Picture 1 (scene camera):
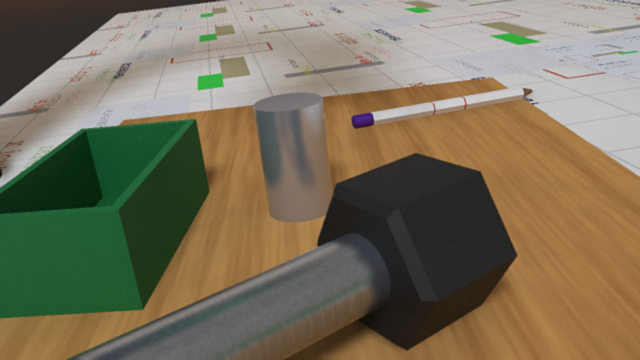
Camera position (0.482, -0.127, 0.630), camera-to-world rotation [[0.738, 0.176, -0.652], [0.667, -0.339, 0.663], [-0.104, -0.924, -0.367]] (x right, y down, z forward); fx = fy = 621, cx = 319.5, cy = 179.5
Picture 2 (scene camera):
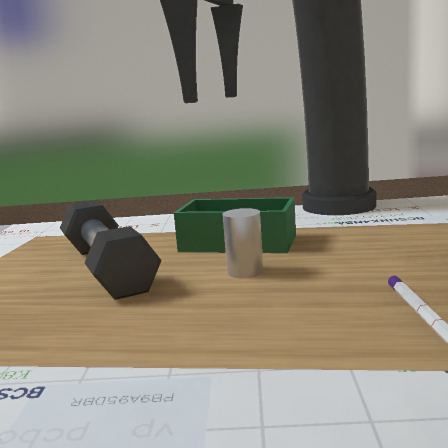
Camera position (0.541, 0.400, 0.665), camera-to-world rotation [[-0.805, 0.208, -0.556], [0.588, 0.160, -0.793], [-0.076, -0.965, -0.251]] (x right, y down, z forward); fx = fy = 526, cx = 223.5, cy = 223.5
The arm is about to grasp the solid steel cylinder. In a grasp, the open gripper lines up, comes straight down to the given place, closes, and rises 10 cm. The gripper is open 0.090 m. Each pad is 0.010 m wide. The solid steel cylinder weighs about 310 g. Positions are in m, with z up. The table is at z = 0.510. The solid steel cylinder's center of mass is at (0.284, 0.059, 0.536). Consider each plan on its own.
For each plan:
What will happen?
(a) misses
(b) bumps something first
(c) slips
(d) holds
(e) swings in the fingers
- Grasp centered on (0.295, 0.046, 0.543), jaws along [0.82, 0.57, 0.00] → c
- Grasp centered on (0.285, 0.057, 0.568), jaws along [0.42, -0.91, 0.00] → a
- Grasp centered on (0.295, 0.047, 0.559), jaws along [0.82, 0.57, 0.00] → c
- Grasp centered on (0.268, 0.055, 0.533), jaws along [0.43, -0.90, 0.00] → c
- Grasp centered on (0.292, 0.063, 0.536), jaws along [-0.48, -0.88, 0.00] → d
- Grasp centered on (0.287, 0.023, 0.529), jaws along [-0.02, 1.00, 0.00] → b
